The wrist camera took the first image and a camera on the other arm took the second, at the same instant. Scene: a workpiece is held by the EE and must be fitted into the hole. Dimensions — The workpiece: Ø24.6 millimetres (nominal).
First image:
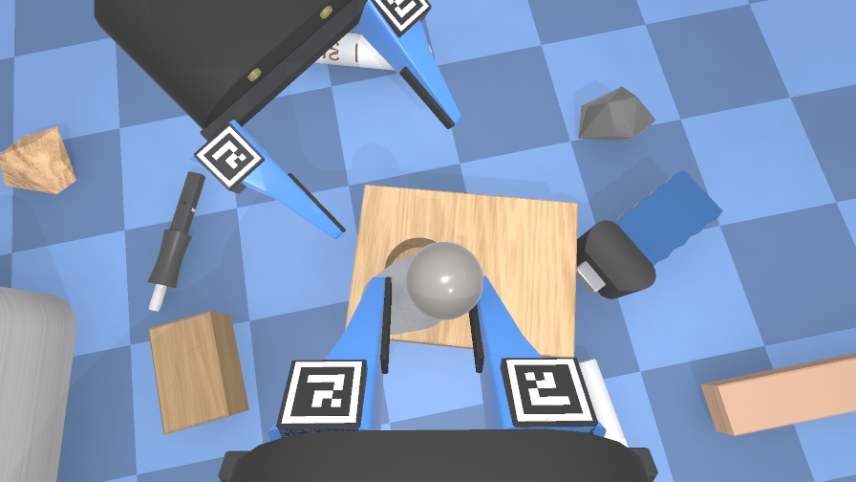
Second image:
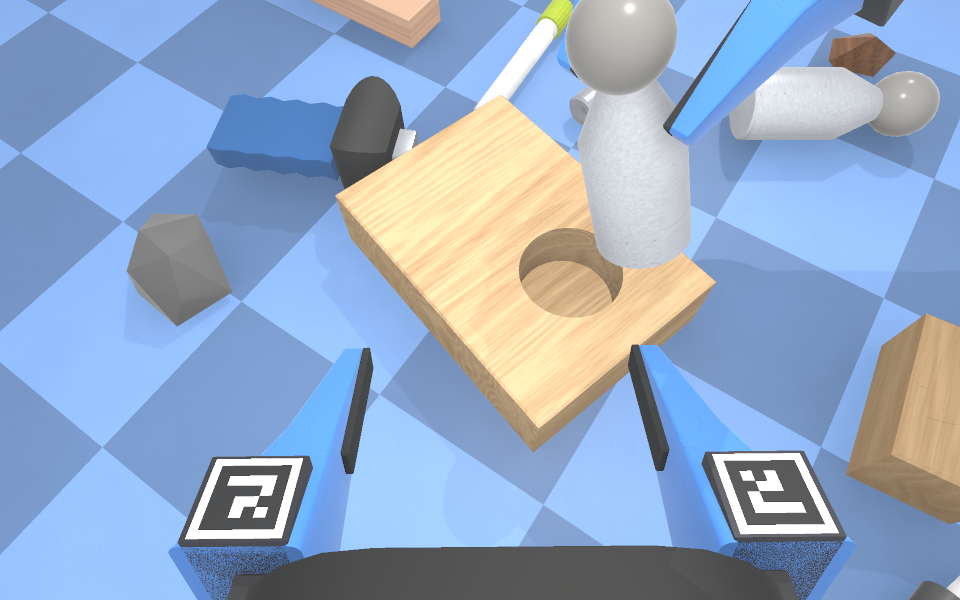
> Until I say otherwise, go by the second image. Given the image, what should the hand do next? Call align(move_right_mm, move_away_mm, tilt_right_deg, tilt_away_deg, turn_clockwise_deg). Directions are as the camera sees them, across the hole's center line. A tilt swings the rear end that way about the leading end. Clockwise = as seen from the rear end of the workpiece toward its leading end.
align(-15.8, -8.8, 19, -9, 0)
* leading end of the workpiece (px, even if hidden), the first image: [391, 302]
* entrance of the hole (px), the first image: [418, 271]
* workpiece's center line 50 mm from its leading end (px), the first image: [437, 283]
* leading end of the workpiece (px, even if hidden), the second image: [642, 236]
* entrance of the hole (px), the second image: [570, 271]
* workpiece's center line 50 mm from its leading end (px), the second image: [623, 62]
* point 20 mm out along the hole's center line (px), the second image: [579, 230]
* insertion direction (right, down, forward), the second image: [0.02, 0.47, 0.88]
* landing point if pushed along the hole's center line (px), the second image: [633, 261]
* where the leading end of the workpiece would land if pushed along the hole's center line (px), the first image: [394, 306]
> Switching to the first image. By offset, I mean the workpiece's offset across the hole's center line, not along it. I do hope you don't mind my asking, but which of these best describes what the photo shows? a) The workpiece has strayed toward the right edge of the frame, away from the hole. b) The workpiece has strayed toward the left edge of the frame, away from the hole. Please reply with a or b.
b
